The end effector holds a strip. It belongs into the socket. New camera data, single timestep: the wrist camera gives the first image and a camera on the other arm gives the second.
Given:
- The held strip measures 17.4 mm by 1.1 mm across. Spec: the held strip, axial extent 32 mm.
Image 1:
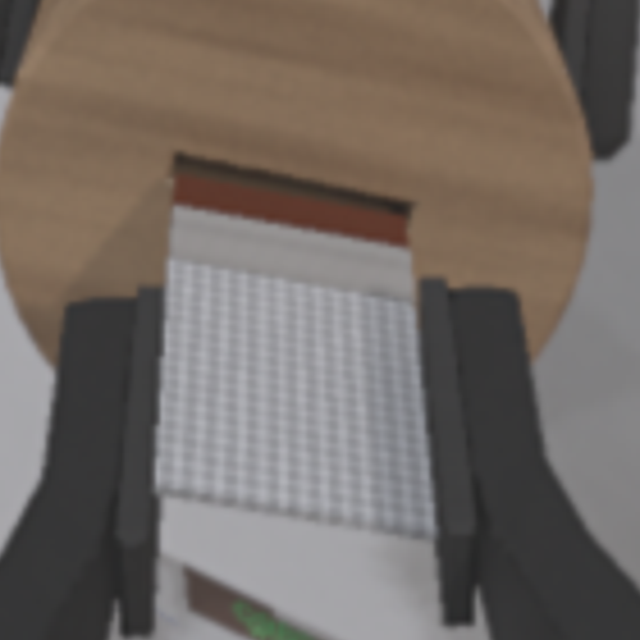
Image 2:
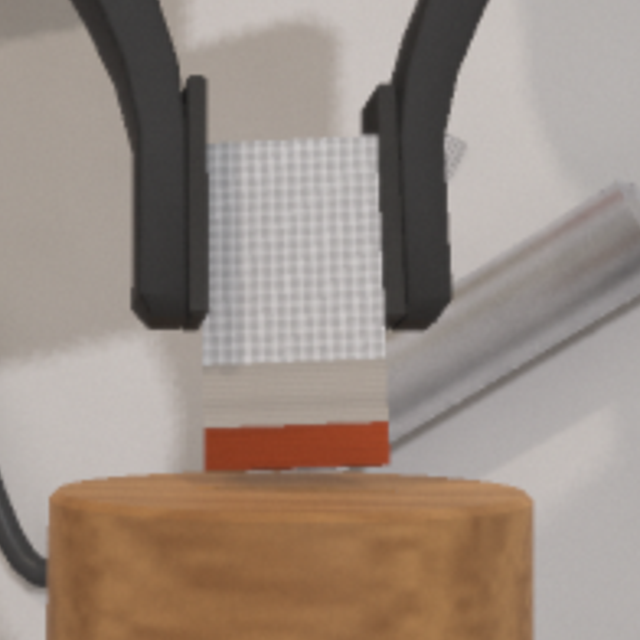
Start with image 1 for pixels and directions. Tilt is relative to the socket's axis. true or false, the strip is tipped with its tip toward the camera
true
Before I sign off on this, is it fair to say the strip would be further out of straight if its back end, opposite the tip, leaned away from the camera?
Yes
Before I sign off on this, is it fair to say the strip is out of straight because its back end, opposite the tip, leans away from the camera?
Yes
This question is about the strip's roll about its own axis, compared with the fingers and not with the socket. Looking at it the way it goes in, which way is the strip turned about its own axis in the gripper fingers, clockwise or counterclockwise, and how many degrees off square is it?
14.2° clockwise
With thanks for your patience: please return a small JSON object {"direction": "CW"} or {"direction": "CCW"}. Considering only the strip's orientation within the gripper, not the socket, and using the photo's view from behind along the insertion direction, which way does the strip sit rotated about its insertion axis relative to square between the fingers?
{"direction": "CW"}
